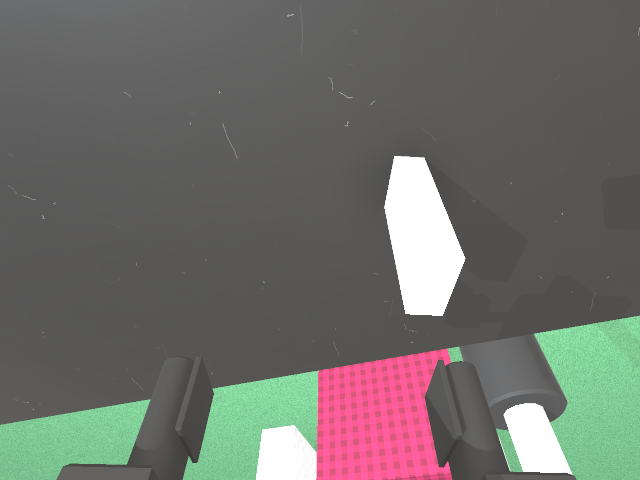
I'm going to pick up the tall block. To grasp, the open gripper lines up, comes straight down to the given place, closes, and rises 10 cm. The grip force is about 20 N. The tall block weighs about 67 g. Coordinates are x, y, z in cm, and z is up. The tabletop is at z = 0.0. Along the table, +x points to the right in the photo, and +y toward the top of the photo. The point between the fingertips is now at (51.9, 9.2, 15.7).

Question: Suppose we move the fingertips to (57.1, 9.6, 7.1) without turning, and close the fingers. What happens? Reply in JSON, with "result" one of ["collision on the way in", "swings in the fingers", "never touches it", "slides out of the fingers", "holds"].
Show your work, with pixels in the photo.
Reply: Open fingertips: (354, 214) and (503, 216)
Their height above the table: 7.1 cm
Way in: clear.
The fingers overlap it by 2.5 cm from their tips.
Width at the pads: 1.9 cm
Once gripped, the pads press on it head-on.
Weight: about 67 g
Center of mass: (415, 227), 1.9 cm horizontally from the middle of where it's gripped
The pads can hold that.
Answer: {"result": "holds"}

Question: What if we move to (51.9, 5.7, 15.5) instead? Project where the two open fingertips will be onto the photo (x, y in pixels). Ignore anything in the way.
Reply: (226, 418) and (413, 422)

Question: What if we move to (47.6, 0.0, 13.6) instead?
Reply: (168, 432) and (307, 435)

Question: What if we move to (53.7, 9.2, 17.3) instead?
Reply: (257, 425) and (503, 430)

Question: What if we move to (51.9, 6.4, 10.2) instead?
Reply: (245, 303) and (396, 305)
